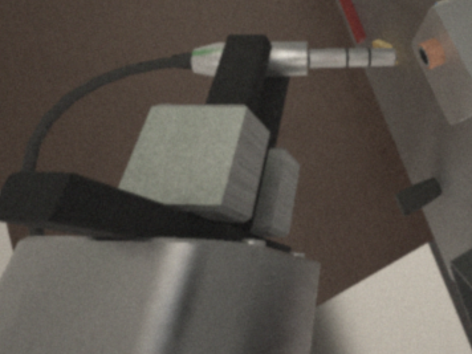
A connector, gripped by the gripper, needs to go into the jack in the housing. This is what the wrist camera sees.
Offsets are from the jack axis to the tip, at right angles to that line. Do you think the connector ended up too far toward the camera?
Yes
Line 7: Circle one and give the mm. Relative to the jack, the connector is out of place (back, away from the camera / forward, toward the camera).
Forward, toward the camera, 6 mm
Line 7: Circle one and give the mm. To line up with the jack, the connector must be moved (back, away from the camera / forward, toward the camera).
Back, away from the camera, 6 mm
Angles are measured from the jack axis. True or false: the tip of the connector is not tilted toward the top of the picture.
True
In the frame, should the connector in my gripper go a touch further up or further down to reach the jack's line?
down
